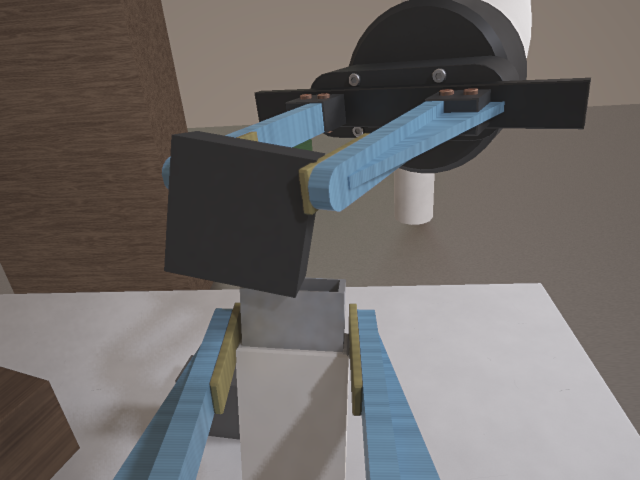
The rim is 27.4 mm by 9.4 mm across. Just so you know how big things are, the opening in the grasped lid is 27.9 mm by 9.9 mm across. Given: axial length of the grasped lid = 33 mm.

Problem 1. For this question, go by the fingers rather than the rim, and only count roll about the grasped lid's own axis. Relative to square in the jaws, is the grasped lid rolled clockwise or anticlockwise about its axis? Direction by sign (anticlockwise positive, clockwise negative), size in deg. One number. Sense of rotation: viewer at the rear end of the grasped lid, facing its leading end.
24
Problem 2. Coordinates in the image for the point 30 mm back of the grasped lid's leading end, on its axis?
(251, 156)
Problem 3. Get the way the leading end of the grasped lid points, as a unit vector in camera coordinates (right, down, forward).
[-0.15, 0.94, 0.30]
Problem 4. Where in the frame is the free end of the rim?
(294, 283)
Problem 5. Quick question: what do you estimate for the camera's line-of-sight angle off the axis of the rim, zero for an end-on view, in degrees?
67°
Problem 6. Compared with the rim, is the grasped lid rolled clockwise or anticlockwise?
clockwise
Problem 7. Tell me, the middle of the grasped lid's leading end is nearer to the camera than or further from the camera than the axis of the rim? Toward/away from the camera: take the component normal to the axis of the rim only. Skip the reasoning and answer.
nearer
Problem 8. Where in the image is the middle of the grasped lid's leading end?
(238, 274)
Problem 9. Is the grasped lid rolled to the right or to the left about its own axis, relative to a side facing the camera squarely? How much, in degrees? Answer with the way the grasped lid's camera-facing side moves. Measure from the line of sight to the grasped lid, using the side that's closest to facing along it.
left, 15°
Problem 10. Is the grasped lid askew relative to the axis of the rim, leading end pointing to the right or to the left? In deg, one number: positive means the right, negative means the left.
-8
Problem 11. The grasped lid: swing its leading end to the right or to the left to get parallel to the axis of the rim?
right
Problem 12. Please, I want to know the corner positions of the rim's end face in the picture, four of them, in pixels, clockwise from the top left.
(248, 274), (346, 279), (344, 293), (239, 288)
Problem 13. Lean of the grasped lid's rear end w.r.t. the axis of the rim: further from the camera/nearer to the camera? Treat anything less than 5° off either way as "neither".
neither
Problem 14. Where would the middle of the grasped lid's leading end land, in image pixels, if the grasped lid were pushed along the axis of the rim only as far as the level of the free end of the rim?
(239, 291)
